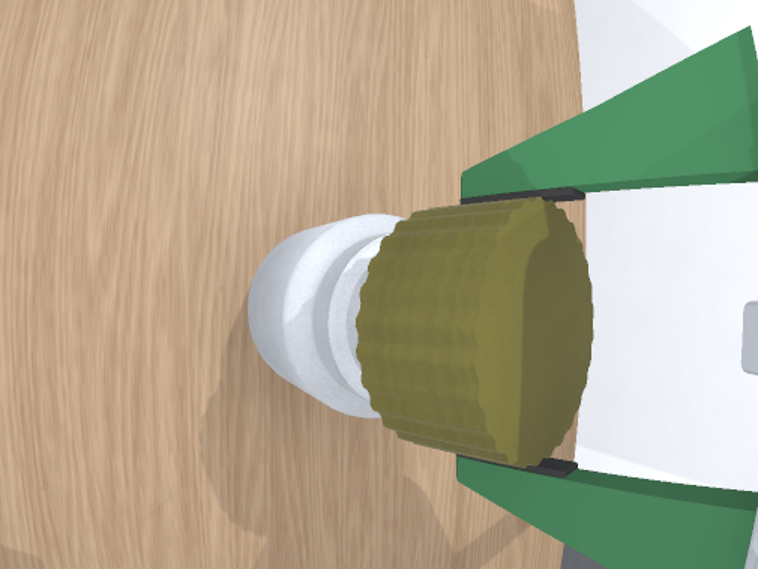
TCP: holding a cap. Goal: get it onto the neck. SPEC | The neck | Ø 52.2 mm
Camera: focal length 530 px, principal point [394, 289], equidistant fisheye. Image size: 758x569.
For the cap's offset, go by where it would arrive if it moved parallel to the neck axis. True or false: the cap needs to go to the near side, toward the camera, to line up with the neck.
False
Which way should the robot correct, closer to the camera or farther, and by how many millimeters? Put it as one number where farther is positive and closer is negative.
+3.5 mm
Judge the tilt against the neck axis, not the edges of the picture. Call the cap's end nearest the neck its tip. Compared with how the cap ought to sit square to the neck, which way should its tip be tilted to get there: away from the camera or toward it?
Away from the camera
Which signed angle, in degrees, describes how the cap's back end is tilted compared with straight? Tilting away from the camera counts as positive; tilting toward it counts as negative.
+20°
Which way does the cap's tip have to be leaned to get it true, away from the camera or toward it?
Away
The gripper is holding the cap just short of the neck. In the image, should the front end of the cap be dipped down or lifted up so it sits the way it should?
up
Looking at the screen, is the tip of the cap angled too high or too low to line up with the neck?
Too low
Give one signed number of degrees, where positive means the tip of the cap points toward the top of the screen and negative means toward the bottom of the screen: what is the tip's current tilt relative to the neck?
-4
